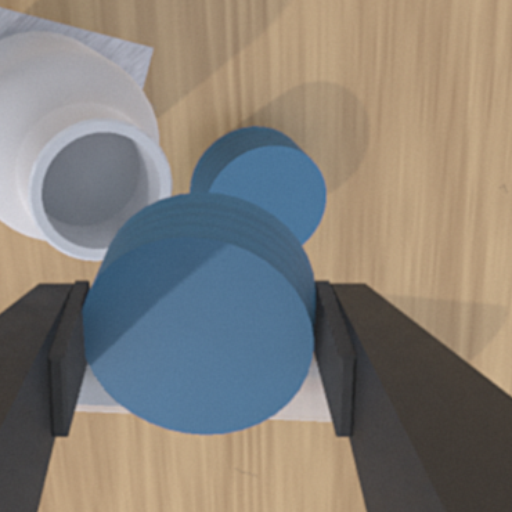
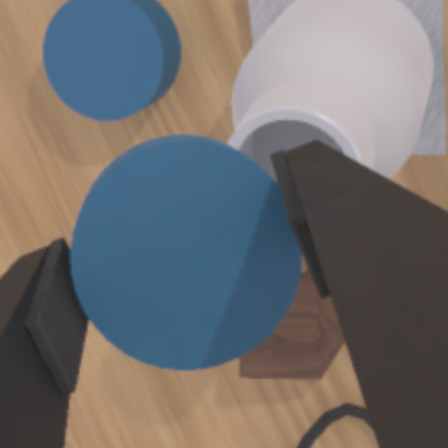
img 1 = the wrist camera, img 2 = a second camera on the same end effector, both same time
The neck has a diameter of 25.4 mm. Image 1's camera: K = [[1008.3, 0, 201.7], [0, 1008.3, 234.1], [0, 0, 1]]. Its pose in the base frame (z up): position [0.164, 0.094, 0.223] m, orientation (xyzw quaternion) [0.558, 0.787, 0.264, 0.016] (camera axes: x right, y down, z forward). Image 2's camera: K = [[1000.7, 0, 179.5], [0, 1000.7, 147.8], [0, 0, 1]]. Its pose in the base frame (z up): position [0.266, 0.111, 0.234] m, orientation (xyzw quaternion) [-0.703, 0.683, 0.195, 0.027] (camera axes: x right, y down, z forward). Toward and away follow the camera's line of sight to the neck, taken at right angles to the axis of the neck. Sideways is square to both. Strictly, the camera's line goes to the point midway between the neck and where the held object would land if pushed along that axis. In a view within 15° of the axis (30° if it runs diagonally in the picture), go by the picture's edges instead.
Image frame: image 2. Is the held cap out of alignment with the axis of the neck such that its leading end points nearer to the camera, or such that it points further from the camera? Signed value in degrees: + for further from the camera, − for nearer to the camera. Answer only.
25

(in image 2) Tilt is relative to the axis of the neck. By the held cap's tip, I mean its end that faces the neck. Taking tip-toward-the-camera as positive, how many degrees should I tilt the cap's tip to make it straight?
25 degrees

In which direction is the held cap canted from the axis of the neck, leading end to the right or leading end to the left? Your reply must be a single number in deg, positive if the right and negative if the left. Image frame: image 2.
-9

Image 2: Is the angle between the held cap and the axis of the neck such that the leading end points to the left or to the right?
left
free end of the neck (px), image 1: [102, 191]
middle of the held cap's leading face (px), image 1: [207, 289]
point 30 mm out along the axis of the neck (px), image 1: [148, 246]
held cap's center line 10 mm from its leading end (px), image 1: [199, 325]
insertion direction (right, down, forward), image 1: [-0.31, -0.30, 0.90]
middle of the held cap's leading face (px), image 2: [182, 239]
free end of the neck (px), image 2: [291, 175]
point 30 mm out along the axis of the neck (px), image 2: [251, 253]
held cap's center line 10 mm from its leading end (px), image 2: [185, 251]
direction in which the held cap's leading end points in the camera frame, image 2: [-0.04, -0.08, 1.00]
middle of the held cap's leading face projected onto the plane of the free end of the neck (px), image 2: [238, 155]
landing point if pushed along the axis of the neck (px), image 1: [147, 222]
